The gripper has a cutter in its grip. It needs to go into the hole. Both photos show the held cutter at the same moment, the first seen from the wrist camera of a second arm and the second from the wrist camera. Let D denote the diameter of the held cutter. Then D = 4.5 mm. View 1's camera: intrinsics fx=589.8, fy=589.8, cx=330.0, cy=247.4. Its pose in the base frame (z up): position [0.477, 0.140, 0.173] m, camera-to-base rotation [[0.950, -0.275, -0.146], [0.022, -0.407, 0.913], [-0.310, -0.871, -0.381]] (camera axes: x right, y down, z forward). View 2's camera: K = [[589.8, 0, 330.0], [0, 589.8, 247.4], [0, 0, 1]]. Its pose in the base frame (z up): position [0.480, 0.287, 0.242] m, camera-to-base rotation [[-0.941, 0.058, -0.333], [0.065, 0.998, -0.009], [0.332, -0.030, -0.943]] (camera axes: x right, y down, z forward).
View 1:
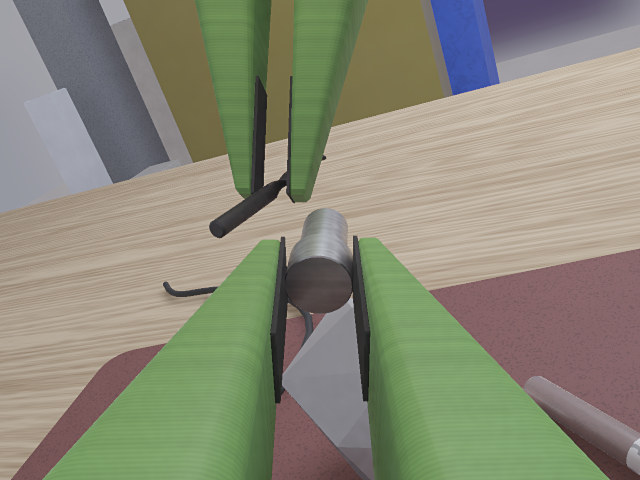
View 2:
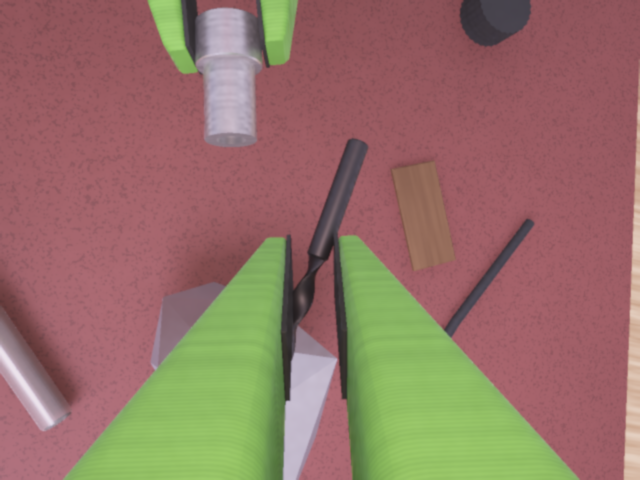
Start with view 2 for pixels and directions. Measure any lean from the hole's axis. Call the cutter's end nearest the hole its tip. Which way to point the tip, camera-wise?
Away from the camera.
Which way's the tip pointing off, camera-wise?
Toward the camera.
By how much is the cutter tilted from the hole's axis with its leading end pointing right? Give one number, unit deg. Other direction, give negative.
21.9
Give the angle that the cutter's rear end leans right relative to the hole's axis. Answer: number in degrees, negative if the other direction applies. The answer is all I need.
-21.9
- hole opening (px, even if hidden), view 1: (325, 228)
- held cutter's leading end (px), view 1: (216, 230)
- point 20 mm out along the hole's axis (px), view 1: (330, 192)
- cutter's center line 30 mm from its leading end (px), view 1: (279, 185)
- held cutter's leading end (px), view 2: (358, 141)
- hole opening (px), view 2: (231, 140)
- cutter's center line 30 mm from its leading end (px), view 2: (307, 283)
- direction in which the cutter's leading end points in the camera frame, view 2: [0.34, -0.94, 0.08]
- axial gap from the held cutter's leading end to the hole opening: 0.0008 m
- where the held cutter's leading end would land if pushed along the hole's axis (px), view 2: (358, 138)
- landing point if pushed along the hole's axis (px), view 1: (215, 231)
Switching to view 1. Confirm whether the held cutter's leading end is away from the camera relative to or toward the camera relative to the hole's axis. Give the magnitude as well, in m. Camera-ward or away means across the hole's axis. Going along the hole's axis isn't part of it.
away, 0.0091 m
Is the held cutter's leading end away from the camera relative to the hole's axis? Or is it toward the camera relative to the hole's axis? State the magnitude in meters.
away, 0.0091 m
